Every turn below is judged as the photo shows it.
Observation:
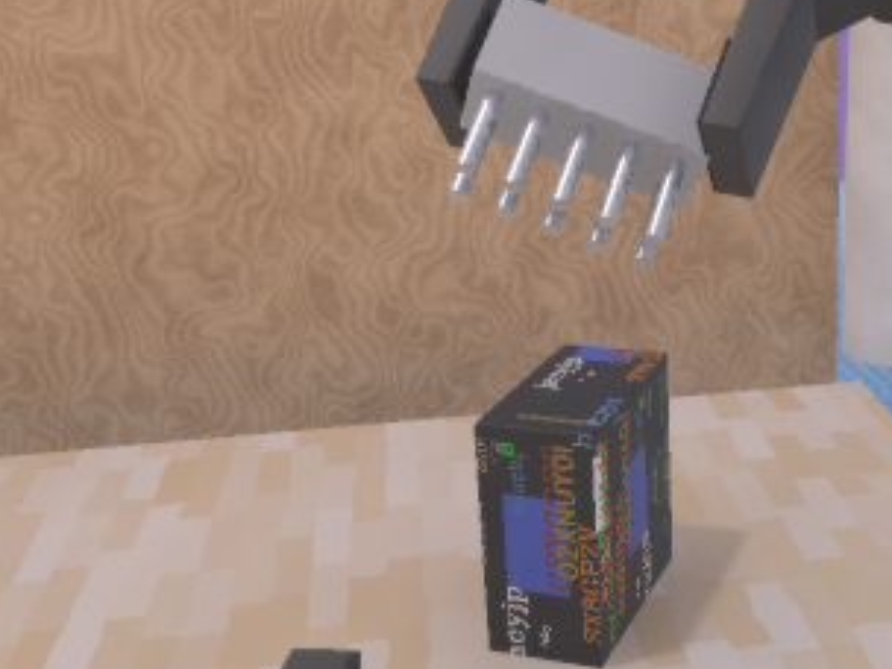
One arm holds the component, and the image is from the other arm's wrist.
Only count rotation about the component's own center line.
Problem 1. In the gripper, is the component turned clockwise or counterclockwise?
clockwise
